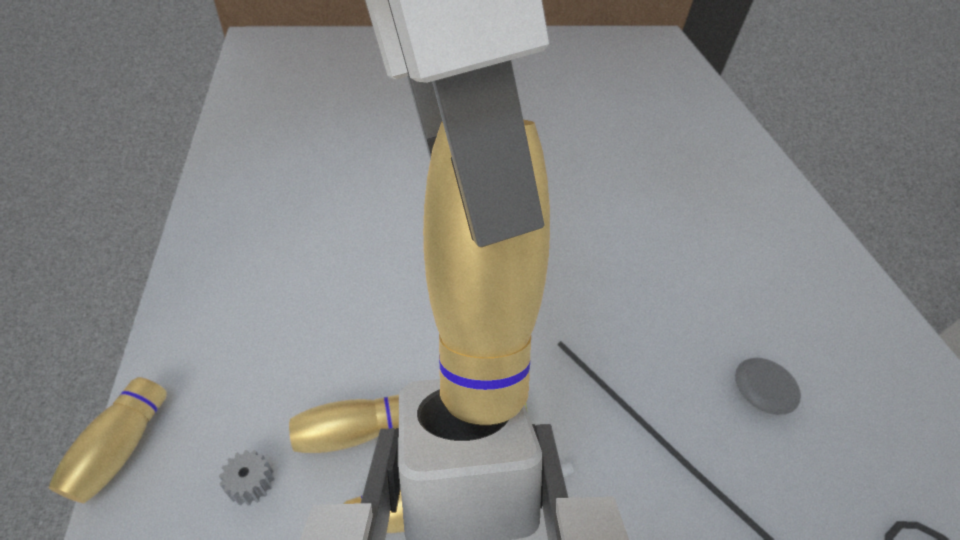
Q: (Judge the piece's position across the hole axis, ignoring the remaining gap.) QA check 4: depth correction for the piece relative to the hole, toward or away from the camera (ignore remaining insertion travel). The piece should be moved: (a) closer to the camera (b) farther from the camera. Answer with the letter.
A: b

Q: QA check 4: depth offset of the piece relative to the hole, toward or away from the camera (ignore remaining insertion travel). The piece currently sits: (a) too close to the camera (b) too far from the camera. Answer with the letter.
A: a

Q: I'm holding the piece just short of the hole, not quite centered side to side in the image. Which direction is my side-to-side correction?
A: Leftward.

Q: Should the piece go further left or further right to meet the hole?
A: left
